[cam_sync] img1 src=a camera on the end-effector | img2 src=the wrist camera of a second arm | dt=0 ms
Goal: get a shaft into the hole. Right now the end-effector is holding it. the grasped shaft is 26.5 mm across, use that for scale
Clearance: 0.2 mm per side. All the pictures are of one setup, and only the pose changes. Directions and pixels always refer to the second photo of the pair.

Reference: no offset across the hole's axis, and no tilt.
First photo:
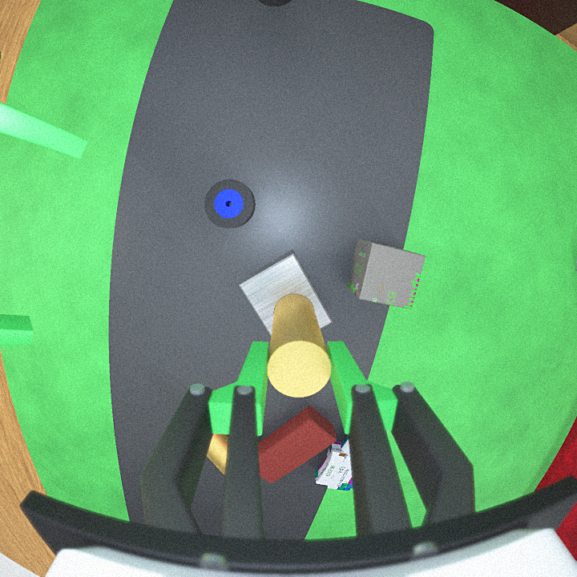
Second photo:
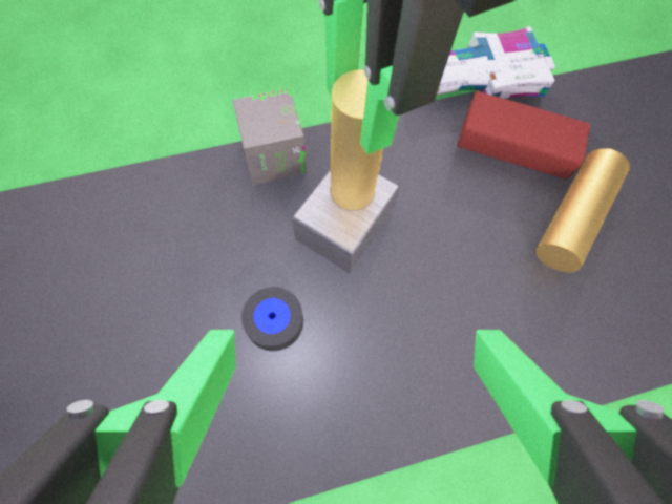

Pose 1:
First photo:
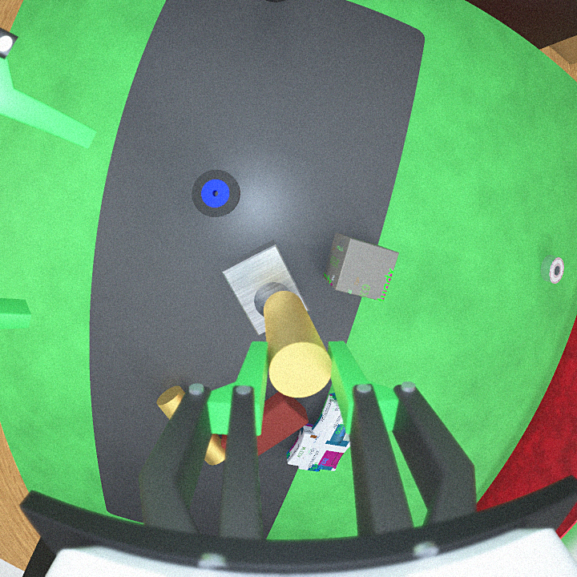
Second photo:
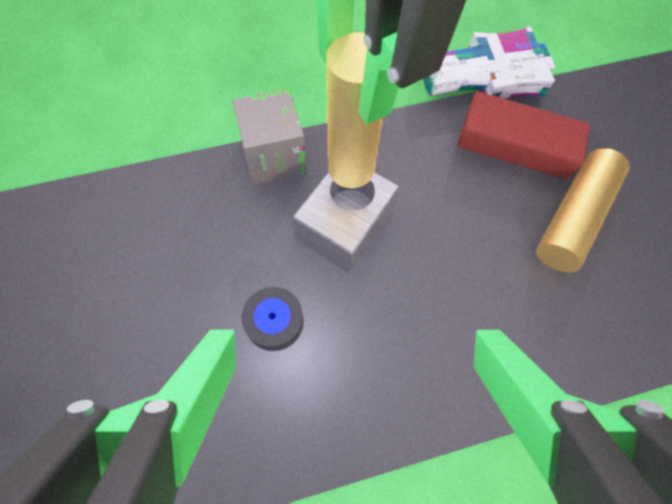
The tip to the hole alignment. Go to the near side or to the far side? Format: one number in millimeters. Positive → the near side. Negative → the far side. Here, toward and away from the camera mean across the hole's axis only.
6
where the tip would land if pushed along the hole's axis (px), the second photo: (350, 181)

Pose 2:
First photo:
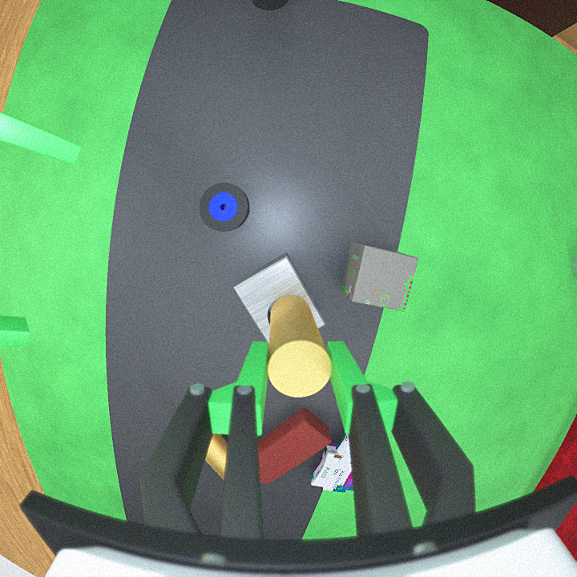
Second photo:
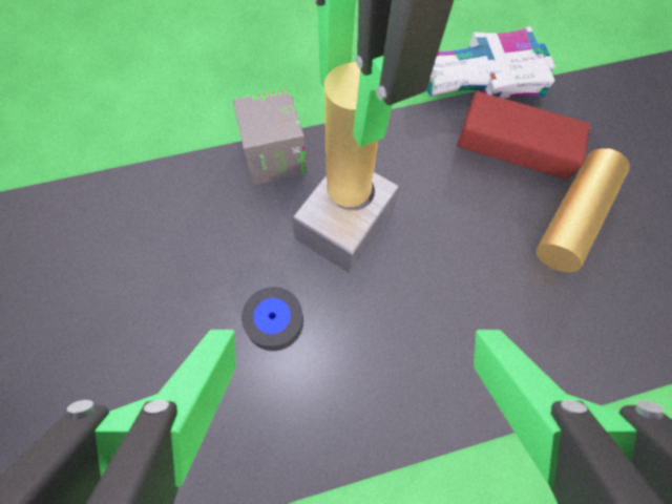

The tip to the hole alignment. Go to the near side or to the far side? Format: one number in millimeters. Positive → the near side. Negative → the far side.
1
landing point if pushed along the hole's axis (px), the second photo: (348, 188)

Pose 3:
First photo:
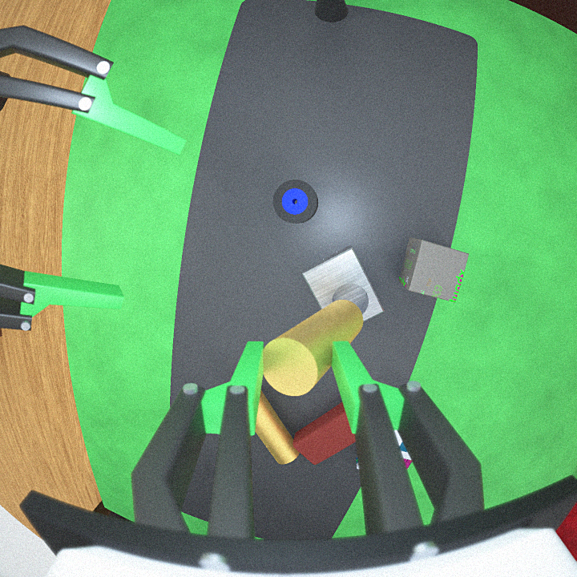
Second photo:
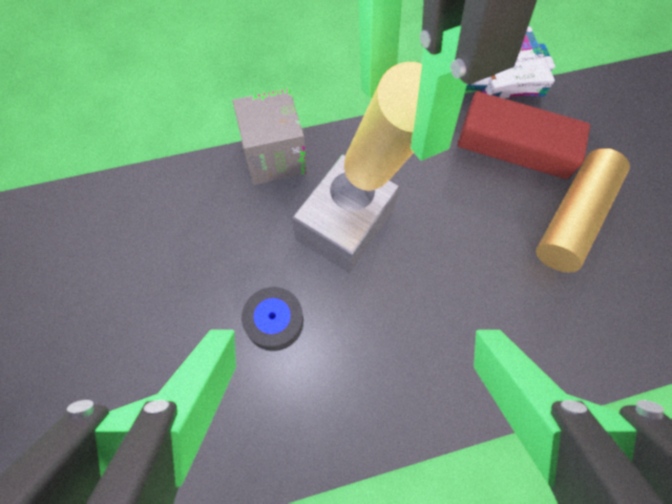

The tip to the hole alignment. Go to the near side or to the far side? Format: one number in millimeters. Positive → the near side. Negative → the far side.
-2
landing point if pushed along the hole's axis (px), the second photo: (364, 194)

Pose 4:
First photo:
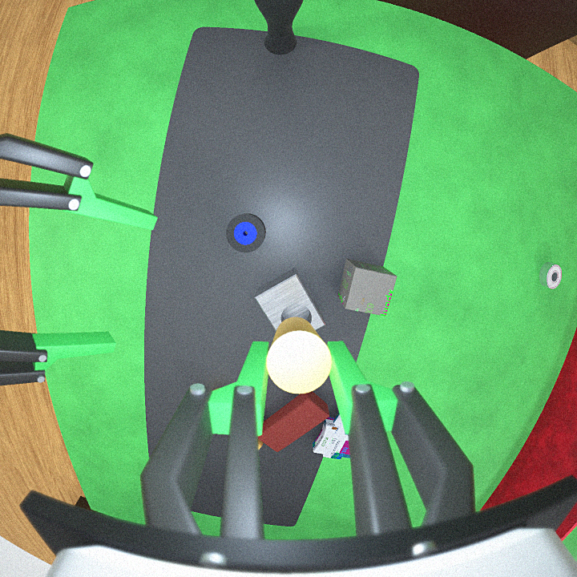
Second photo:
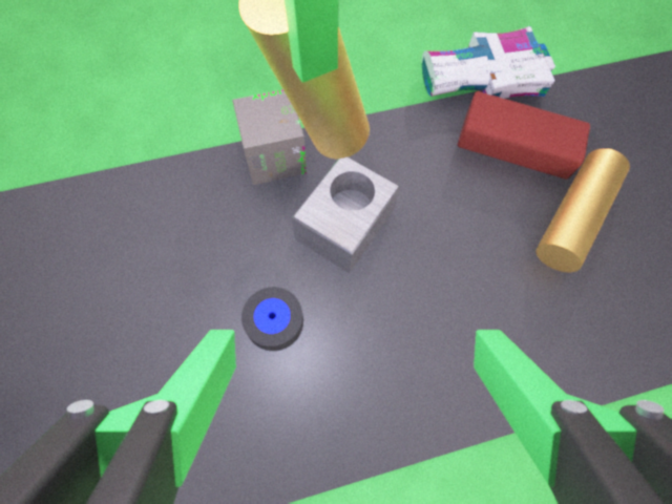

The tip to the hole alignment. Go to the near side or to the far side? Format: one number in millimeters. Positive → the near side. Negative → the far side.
-8
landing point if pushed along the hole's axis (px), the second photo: (337, 201)
